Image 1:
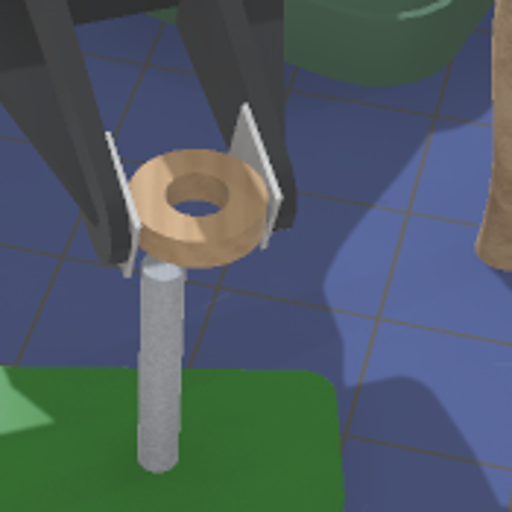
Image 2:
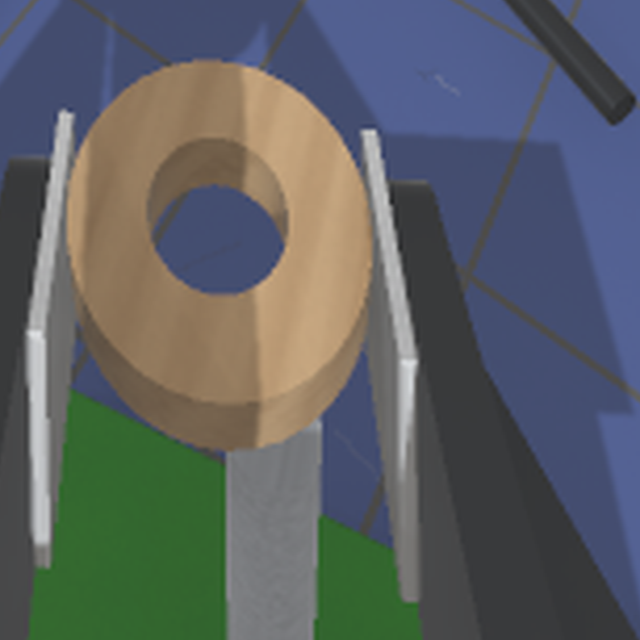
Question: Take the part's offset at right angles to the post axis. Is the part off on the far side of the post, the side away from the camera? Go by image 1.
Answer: No

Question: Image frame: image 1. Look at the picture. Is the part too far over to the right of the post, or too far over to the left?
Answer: right

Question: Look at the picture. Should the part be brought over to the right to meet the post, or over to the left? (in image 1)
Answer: left

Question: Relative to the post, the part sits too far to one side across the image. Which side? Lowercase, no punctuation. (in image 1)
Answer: right
